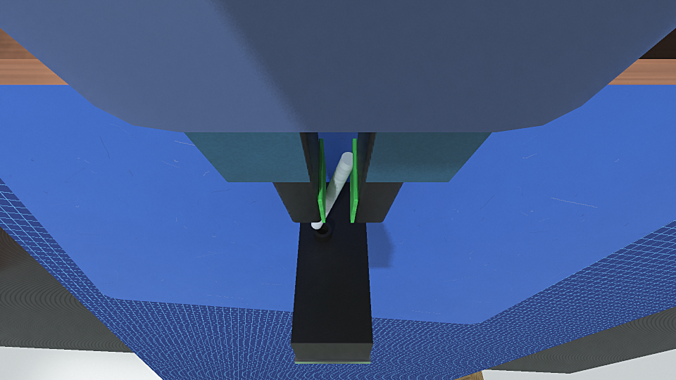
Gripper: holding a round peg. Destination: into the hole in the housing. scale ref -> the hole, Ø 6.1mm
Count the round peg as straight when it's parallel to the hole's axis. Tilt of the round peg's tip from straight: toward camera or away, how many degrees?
Away, 11°
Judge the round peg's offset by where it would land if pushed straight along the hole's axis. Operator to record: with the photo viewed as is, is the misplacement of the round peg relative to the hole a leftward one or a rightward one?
Leftward
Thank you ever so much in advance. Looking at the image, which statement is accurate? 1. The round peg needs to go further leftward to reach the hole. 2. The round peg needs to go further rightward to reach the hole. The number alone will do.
2
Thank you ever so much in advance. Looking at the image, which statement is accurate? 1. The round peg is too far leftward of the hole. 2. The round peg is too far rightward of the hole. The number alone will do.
1
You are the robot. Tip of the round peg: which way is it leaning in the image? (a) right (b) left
b
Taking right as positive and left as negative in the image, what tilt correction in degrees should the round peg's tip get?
13°
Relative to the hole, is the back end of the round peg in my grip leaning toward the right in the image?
Yes
